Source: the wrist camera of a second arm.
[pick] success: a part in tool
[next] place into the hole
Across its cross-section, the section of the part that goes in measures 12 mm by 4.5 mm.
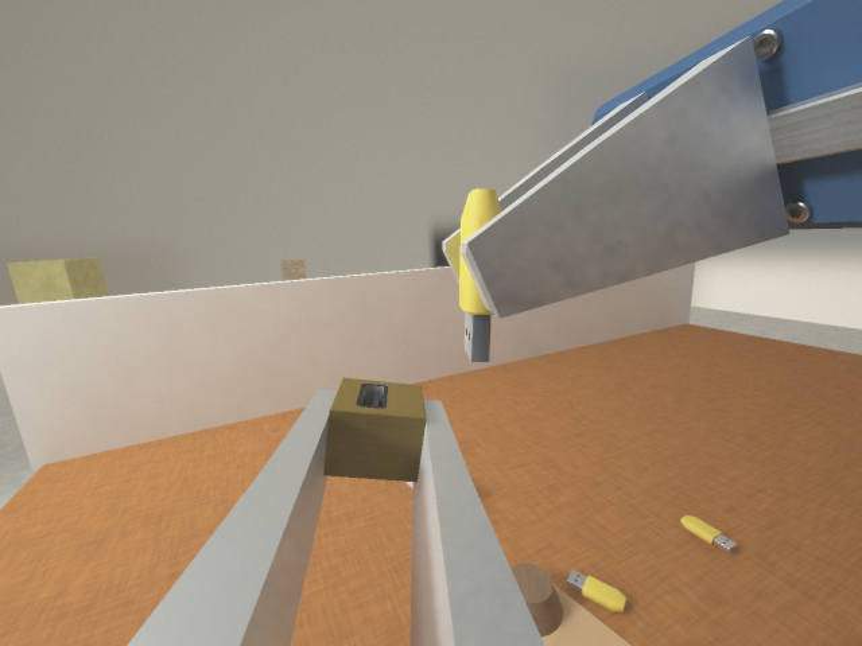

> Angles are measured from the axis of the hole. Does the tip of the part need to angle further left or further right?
Further left

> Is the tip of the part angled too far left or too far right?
Too far right

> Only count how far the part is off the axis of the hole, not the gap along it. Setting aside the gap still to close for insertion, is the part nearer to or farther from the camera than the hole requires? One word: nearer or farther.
farther

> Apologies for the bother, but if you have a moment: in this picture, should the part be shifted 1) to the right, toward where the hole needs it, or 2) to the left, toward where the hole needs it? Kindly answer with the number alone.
2

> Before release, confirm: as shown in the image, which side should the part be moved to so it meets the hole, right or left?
Left

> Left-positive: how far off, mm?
-24 mm
